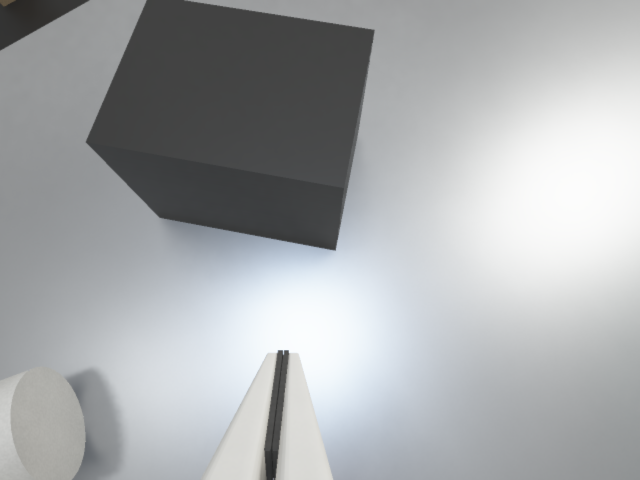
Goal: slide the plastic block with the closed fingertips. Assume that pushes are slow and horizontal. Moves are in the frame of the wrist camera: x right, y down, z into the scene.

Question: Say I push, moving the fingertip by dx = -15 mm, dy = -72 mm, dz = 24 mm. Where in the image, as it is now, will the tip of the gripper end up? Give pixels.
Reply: (248, 138)

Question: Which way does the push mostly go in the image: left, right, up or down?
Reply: up

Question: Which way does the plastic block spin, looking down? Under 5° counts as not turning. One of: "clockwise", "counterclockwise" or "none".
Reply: none

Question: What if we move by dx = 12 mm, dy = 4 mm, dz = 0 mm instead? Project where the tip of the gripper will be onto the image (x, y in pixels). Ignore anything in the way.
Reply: (324, 379)

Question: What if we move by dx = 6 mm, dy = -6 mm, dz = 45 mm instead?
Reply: (307, 317)
